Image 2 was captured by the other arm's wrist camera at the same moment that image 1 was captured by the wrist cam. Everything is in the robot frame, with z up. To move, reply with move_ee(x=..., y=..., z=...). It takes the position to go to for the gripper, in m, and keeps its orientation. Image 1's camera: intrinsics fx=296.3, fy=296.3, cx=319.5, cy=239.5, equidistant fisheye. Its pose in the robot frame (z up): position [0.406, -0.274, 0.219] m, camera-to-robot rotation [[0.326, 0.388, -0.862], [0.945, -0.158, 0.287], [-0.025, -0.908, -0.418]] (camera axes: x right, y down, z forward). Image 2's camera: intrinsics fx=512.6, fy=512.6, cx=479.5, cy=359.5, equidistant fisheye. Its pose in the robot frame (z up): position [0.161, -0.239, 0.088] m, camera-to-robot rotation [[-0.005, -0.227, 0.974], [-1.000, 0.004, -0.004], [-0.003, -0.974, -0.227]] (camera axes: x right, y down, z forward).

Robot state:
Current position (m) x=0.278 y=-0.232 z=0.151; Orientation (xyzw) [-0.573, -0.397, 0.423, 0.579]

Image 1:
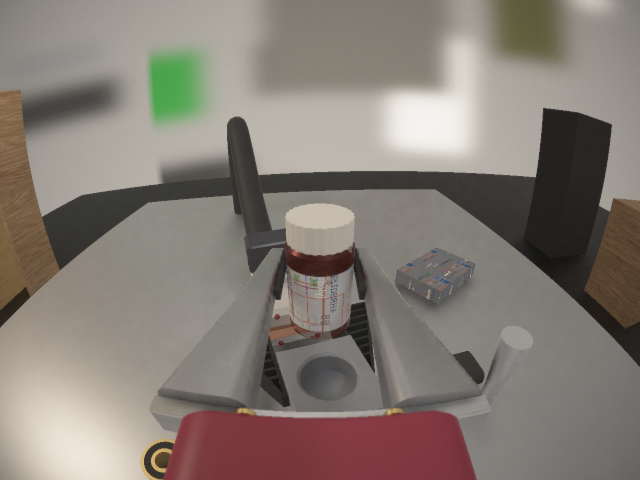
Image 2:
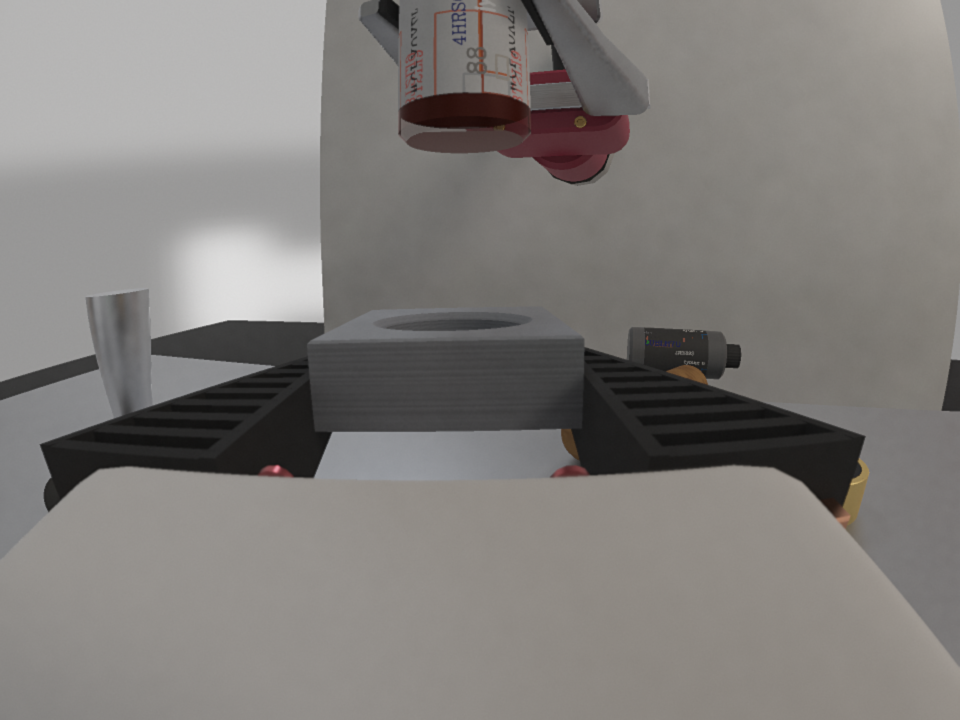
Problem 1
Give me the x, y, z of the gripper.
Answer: x=0.278 y=-0.232 z=0.151

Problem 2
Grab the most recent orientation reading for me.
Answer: [-0.573, -0.397, 0.423, 0.579]

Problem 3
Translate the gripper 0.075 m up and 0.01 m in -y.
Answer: move_ee(x=0.278, y=-0.242, z=0.226)
